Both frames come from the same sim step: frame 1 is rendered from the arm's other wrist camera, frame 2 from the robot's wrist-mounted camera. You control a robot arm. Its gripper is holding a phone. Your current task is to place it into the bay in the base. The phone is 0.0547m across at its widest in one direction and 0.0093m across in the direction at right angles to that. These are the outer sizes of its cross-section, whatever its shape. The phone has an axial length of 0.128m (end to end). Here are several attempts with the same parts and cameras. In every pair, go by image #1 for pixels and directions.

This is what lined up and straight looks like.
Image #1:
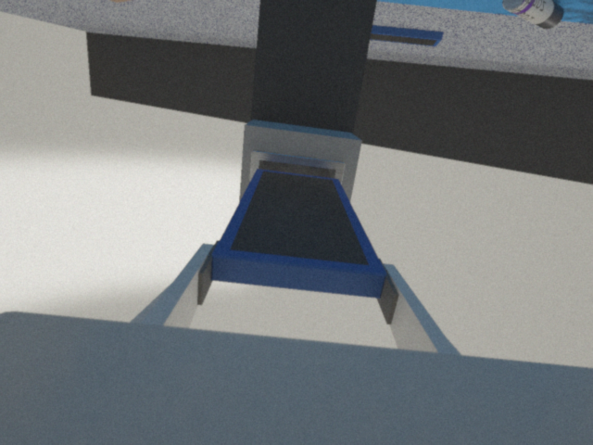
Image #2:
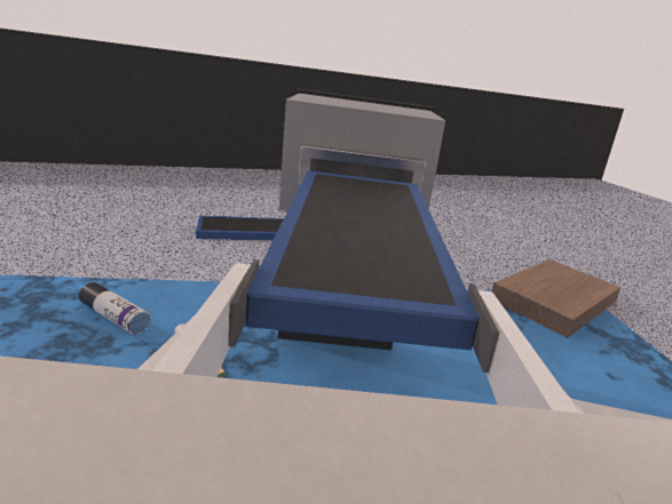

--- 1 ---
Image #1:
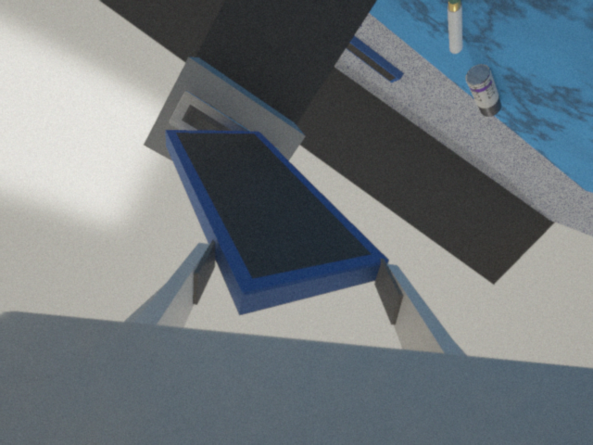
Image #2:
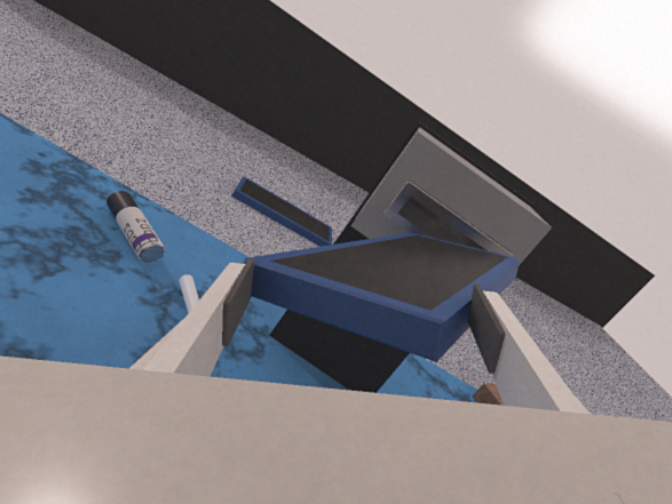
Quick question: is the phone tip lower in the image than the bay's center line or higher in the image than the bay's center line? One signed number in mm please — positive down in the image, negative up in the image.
-3.9
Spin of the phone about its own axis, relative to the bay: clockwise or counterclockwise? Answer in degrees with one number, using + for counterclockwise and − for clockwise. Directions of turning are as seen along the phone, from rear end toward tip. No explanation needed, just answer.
27
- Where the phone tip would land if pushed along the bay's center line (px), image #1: (216, 131)
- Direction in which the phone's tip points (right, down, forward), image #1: [-0.45, -0.54, 0.71]
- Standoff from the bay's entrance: 19.0 mm

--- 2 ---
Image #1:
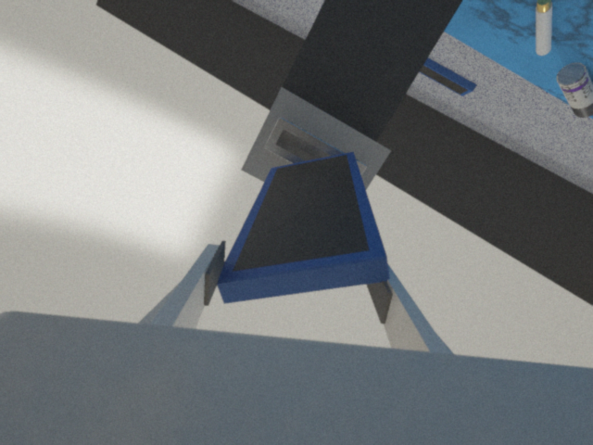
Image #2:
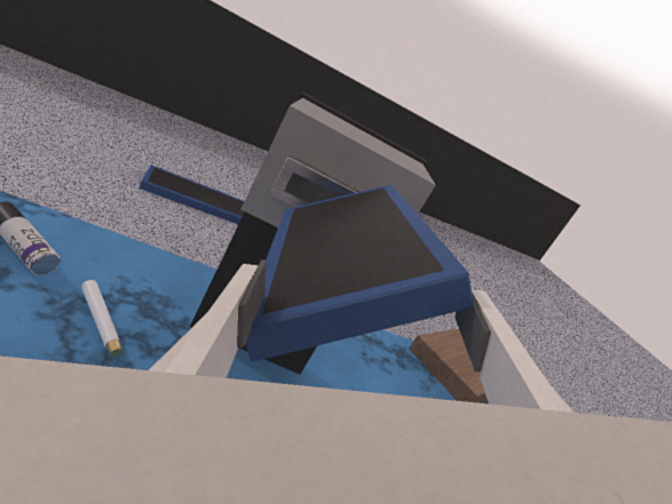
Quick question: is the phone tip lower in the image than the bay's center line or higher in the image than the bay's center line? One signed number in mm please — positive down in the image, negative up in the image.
4.0
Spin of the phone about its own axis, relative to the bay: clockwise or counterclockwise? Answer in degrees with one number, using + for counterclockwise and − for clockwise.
41
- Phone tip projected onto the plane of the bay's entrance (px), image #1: (312, 163)
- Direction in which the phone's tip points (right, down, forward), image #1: [0.07, -0.42, 0.90]
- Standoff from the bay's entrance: 11.5 mm

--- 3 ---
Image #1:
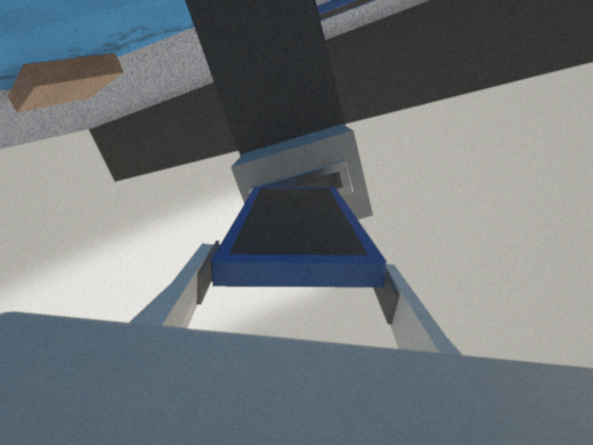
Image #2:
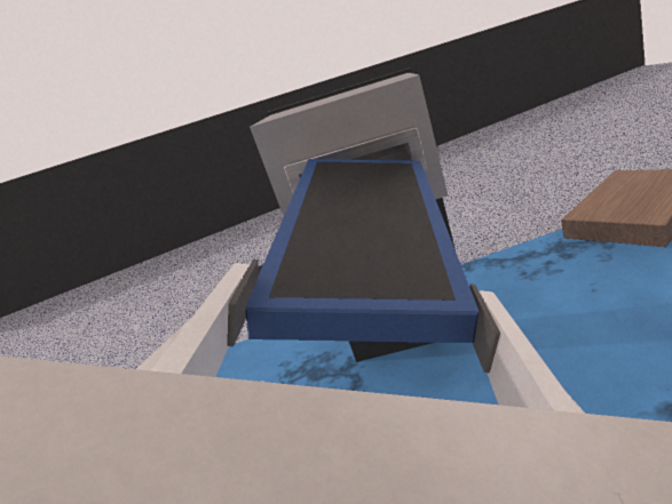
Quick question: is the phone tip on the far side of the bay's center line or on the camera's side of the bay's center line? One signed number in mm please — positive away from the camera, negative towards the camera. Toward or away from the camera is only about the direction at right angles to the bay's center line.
0.8
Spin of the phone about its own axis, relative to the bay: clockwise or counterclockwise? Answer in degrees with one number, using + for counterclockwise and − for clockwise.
-17
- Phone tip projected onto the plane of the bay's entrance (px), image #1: (294, 192)
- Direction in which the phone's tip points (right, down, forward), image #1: [-0.02, -0.27, 0.96]
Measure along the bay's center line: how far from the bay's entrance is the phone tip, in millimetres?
Unclear from this far: roughly 0 to 6 mm. A closer look would help.

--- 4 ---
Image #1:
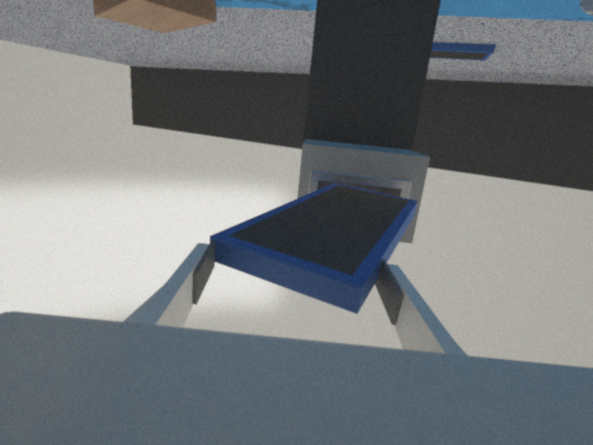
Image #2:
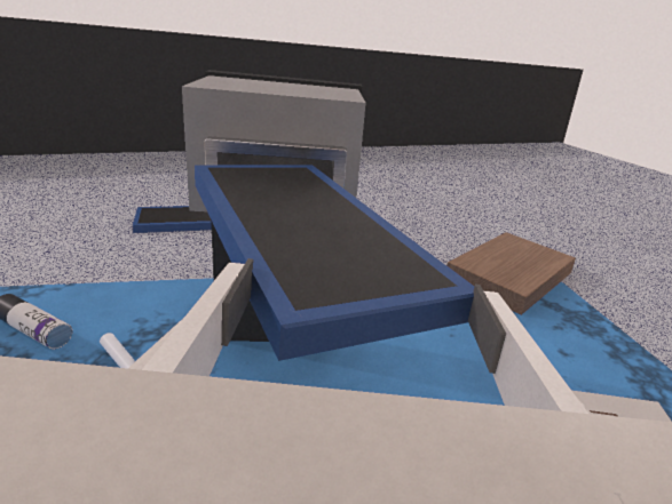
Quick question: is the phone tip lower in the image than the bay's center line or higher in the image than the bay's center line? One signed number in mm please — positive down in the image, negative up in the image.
0.6
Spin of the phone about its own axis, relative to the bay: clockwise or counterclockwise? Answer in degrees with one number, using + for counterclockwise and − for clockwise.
-2
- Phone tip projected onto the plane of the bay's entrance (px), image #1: (370, 193)
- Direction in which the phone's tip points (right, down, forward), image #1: [0.43, -0.24, 0.87]
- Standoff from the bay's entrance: 13.1 mm

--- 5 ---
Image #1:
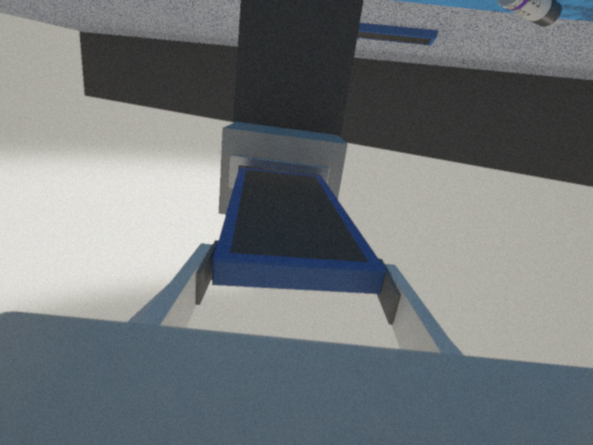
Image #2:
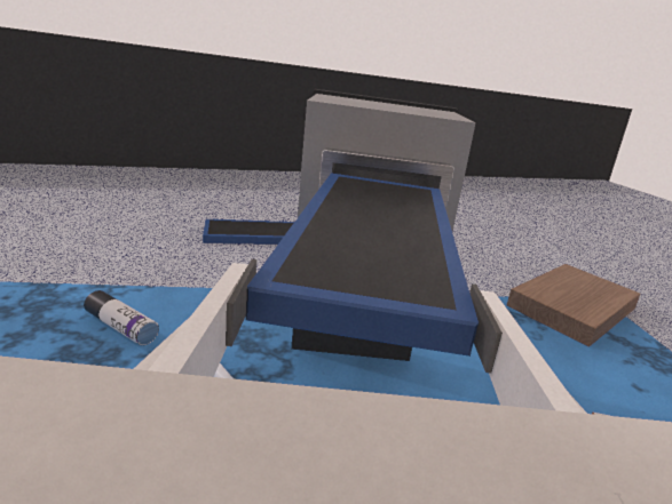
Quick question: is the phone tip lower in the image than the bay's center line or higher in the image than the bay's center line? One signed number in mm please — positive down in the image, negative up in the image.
-2.3
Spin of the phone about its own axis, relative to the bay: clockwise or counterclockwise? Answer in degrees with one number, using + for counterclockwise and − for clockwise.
0
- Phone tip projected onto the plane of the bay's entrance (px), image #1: (280, 174)
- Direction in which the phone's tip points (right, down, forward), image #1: [-0.11, -0.36, 0.93]
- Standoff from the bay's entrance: 10.5 mm
